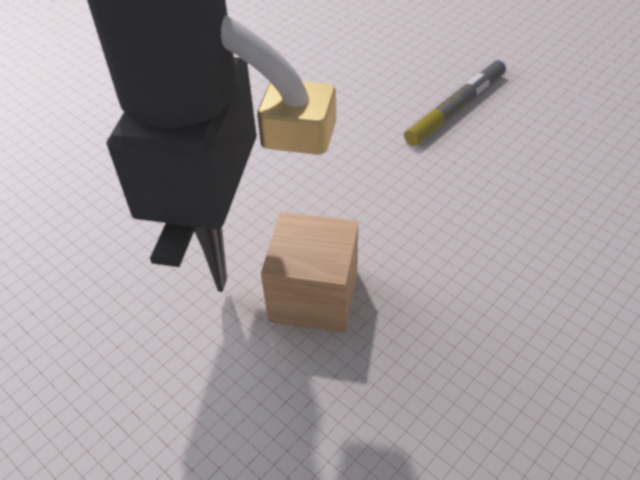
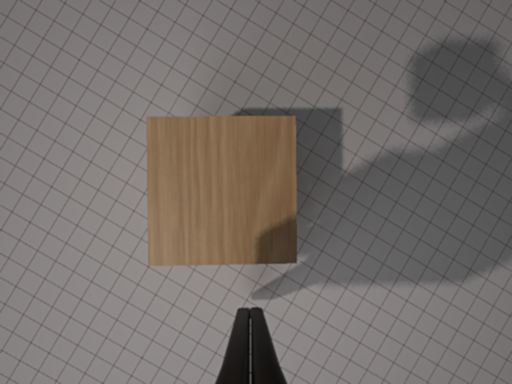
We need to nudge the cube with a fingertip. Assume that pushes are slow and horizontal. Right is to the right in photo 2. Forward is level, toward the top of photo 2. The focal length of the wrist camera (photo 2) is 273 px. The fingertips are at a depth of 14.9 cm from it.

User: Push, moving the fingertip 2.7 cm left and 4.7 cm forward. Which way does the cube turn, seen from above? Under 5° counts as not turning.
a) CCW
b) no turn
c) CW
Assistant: c

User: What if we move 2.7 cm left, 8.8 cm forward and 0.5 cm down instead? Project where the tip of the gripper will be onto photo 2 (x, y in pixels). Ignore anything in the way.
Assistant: (202, 150)
